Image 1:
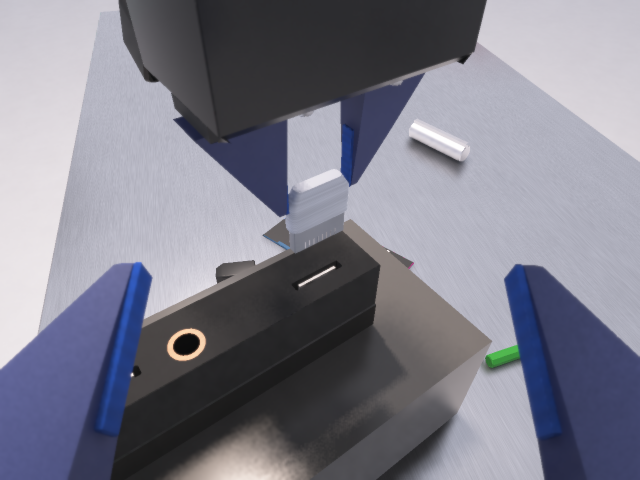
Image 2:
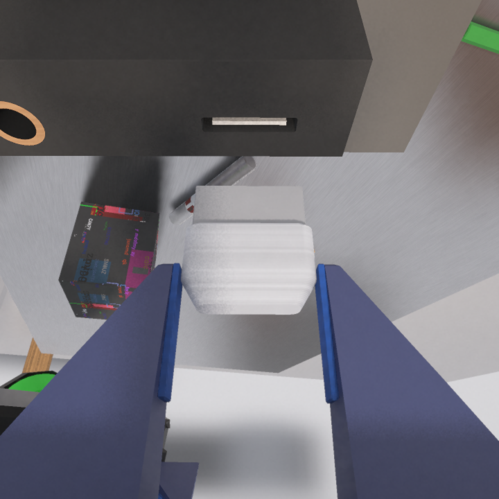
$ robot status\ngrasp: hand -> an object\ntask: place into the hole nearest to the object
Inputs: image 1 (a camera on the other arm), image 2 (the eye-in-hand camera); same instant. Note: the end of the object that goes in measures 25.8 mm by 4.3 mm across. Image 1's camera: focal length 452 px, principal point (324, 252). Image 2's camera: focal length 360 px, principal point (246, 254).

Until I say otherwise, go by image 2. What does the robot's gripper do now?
It's lined up and straight, so push it straight in.
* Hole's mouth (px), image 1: (317, 274)
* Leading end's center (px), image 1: (317, 239)
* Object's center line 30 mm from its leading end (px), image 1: (317, 182)
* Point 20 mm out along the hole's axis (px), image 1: (317, 244)
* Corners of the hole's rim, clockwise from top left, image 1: (290, 284), (336, 260), (342, 266), (296, 290)
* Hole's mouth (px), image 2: (249, 125)
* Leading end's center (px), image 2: (249, 190)
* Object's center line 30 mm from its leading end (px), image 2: (248, 305)
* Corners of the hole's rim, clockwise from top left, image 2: (200, 117), (298, 117), (295, 132), (202, 131)
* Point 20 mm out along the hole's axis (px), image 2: (249, 180)
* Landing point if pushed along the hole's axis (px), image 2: (249, 125)
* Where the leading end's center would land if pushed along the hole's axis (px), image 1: (317, 275)
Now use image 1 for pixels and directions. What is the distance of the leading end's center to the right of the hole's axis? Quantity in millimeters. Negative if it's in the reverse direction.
0.0
